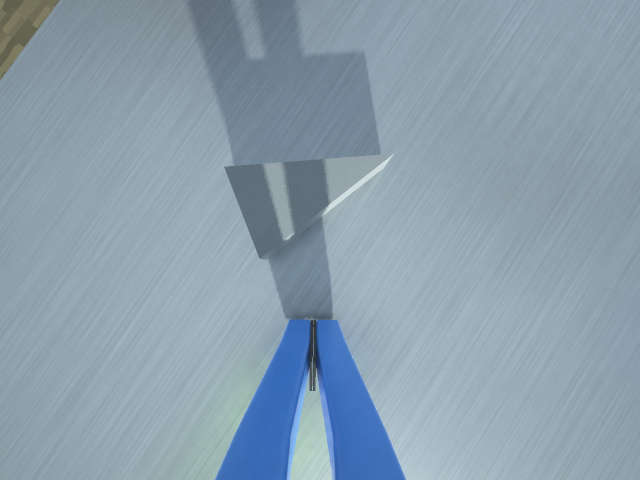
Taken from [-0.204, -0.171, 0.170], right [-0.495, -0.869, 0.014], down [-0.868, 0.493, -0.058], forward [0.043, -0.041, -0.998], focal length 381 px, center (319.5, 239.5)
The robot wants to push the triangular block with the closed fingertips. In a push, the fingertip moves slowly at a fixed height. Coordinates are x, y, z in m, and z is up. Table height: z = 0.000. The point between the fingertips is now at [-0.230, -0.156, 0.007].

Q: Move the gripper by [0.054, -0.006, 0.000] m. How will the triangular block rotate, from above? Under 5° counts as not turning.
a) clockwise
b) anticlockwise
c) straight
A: a

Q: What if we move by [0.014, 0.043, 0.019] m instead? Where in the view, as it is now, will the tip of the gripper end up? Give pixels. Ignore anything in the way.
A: [194, 367]

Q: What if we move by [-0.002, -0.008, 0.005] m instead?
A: [332, 329]

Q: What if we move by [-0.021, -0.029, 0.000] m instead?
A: [397, 342]
